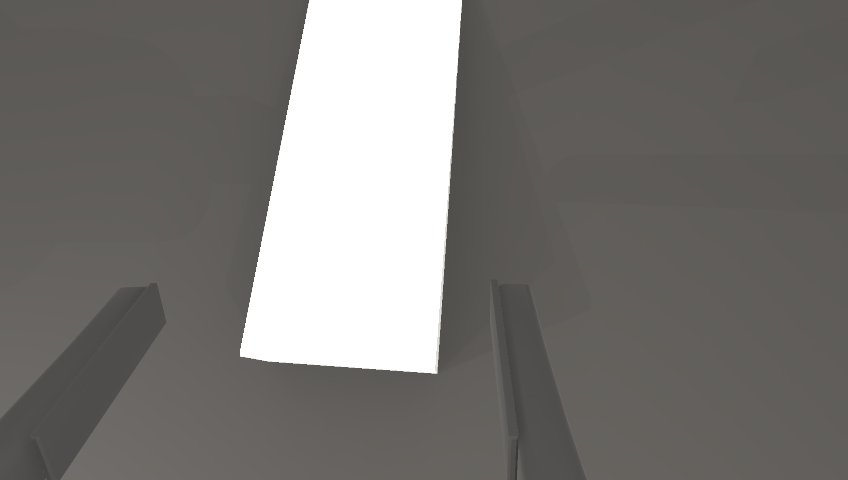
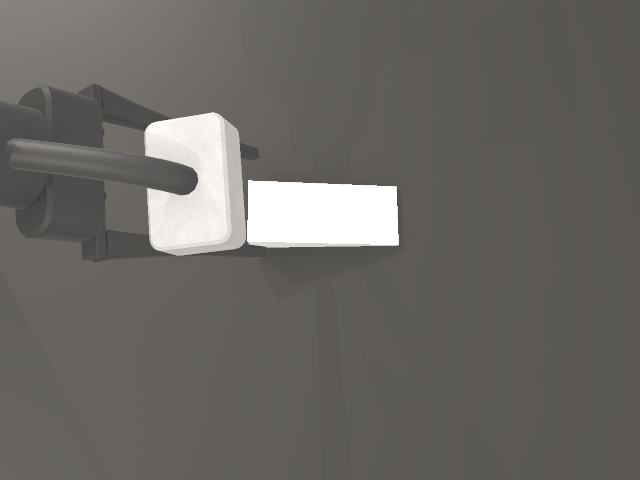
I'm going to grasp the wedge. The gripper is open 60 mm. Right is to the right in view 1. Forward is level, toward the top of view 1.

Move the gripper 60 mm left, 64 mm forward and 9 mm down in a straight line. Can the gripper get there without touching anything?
Yes.
